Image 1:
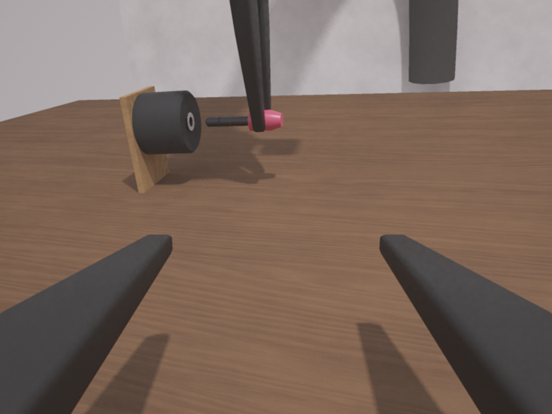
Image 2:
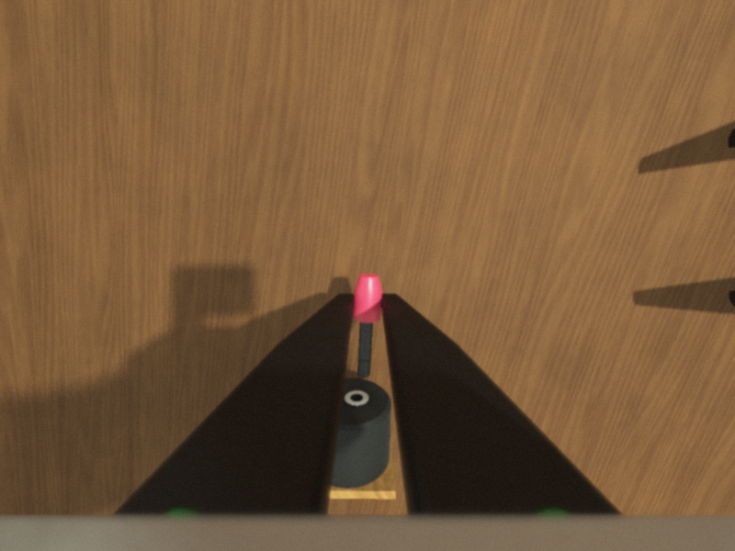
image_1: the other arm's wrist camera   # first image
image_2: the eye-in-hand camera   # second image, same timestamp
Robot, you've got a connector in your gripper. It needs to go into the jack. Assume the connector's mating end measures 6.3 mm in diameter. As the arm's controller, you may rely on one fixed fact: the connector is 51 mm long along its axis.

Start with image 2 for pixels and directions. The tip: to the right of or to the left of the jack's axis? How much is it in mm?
3.3 mm right
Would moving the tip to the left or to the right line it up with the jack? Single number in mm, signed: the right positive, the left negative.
-3.3
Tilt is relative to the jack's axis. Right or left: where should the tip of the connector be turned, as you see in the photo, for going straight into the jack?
right
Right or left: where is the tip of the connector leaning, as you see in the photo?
left
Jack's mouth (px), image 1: x=190, y=121
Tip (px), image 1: x=206, y=121
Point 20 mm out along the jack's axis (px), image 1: x=219, y=120
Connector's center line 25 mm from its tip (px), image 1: x=243, y=121
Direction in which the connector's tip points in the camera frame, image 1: [-0.97, -0.02, 0.23]
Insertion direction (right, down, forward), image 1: [-0.98, 0.01, 0.20]
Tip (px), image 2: x=363, y=375
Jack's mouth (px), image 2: x=356, y=397
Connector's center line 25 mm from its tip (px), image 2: x=366, y=327
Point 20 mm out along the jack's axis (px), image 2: x=356, y=361
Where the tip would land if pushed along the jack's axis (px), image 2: x=363, y=397
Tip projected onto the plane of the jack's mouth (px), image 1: x=189, y=122
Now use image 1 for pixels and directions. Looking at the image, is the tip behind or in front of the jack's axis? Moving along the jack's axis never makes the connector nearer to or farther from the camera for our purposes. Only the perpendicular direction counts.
In front
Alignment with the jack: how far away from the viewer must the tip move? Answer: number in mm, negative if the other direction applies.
3.2
